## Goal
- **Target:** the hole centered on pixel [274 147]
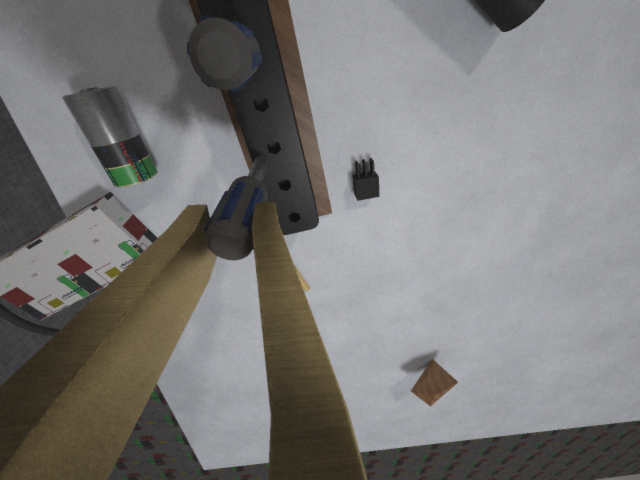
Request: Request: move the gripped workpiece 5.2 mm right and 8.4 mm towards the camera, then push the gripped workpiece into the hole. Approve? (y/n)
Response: No. Swing the gripped workpiece's back end 5° right and 5° towards the camera, pivoting on its tip. Twist it 12° counterclockwise, as seen from its back end. Then make that move, and push it straight in.
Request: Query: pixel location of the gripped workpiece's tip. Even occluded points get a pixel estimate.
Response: (261, 161)
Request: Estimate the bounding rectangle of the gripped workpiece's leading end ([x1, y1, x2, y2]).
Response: [256, 155, 267, 166]
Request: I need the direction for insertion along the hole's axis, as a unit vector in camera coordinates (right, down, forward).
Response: [-0.10, -0.55, 0.83]
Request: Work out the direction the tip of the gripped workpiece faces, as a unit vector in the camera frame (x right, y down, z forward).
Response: [0.01, -0.61, 0.79]
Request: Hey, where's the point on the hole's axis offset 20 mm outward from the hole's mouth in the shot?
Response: (272, 159)
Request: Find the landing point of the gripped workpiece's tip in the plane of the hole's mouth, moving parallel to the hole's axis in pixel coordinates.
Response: (262, 160)
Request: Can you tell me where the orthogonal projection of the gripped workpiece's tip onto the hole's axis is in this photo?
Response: (273, 147)
